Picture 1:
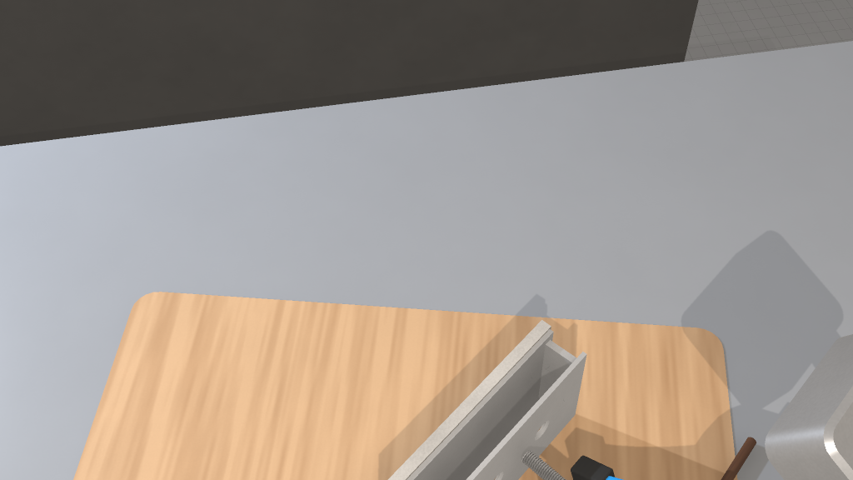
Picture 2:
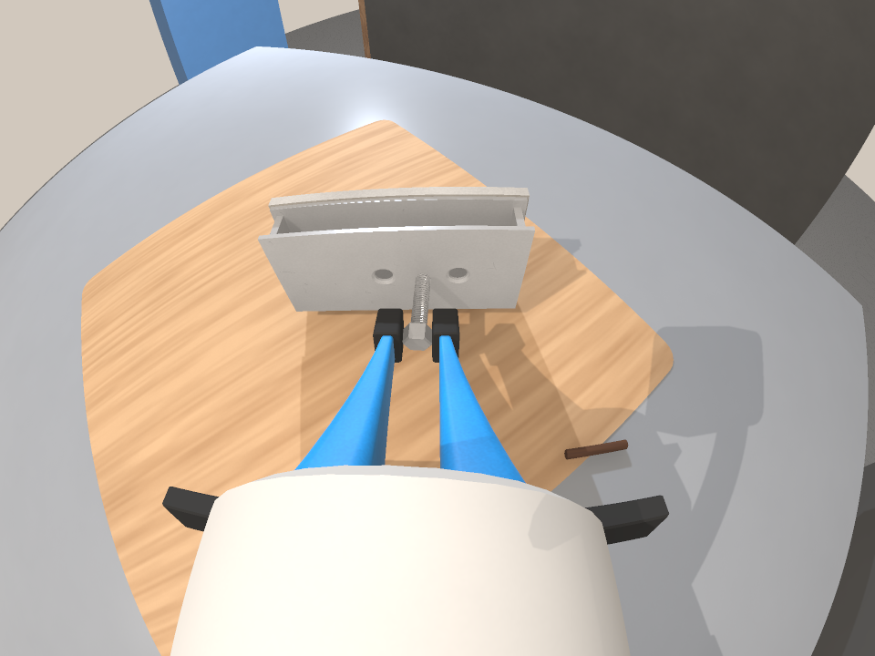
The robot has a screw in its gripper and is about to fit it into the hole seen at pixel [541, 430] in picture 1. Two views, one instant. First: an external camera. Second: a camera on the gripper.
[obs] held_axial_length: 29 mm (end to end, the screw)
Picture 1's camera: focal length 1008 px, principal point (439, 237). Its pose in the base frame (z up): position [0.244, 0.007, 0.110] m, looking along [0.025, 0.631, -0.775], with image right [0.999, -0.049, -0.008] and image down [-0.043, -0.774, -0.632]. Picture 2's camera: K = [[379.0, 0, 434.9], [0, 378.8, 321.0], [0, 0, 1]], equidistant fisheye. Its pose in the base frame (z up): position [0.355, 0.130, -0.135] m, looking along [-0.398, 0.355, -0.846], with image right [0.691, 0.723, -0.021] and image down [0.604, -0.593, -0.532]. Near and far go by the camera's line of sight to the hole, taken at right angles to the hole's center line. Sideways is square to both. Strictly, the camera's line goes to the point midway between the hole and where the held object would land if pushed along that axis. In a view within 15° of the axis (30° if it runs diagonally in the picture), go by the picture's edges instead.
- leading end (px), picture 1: (525, 455)
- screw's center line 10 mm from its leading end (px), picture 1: (545, 472)
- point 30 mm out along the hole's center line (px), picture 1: (604, 475)
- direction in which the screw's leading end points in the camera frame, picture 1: [-0.72, -0.54, 0.44]
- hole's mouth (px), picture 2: (458, 275)
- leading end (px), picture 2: (423, 278)
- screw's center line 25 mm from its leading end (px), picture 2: (417, 334)
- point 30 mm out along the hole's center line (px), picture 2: (461, 343)
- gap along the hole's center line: 2.3 mm
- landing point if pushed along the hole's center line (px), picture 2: (423, 273)
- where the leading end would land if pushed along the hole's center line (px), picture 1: (521, 452)
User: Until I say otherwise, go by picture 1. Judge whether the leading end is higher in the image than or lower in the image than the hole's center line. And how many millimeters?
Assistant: lower, 11.6 mm
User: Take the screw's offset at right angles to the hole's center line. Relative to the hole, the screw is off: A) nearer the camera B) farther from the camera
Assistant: A
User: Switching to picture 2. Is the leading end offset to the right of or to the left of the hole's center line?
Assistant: left
